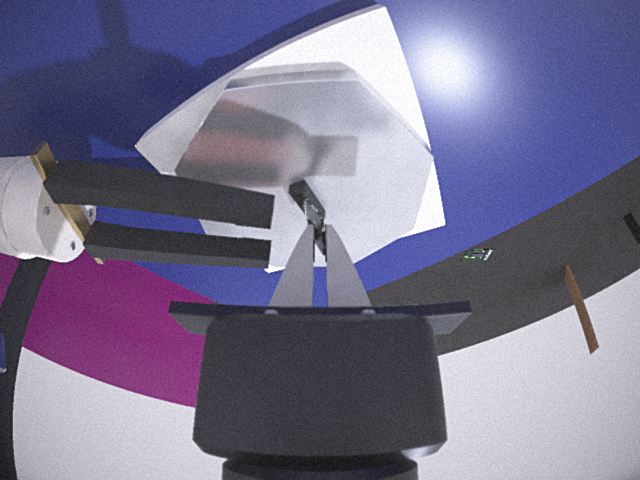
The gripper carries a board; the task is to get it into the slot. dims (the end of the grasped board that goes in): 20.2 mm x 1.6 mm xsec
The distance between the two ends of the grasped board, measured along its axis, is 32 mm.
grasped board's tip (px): (306, 214)
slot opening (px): (307, 206)
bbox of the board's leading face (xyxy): [303, 197, 309, 230]
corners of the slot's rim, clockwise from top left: (296, 195), (301, 193), (318, 217), (313, 218)
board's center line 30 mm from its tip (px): (322, 235)
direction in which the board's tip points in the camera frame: [-0.29, -0.42, 0.86]
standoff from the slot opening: 6 mm
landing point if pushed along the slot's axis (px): (306, 206)

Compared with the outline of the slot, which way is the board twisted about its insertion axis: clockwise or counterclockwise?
It's twisted clockwise.

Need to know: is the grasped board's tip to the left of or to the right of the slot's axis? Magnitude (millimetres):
left, 1 mm

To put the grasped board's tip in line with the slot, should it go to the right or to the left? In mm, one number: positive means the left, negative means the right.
-1

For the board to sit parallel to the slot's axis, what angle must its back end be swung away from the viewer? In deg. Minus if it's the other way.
27

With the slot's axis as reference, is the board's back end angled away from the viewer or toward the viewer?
toward

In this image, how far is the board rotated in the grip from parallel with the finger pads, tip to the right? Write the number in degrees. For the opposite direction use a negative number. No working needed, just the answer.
-17
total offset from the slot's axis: 1 mm
